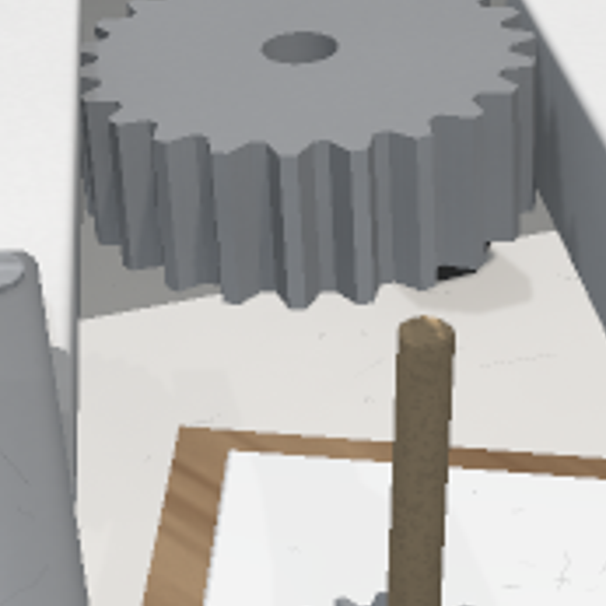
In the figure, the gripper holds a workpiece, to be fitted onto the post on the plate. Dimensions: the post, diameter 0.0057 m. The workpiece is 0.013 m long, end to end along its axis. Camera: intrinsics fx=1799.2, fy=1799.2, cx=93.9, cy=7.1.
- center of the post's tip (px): (426, 329)
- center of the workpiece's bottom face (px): (307, 187)
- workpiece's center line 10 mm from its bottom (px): (301, 83)
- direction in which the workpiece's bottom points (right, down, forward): [0.10, 0.92, 0.39]
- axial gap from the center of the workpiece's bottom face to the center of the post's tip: 24.5 mm
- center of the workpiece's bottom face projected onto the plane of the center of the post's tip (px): (303, 423)
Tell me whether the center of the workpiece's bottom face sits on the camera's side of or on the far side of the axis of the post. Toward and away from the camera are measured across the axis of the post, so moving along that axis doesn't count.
camera's side
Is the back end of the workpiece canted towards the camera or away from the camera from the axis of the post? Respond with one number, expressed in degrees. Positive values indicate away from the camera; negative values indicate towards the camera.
-1
